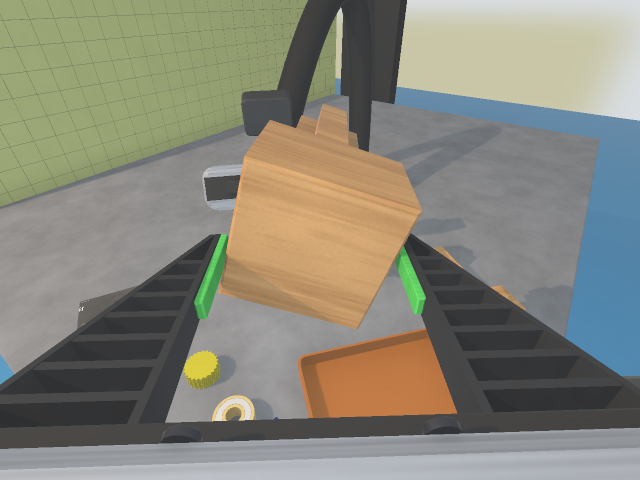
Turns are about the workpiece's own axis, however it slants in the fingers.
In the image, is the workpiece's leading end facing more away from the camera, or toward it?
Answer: Away
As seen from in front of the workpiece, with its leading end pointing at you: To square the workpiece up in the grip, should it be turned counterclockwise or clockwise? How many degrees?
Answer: Clockwise, 17°
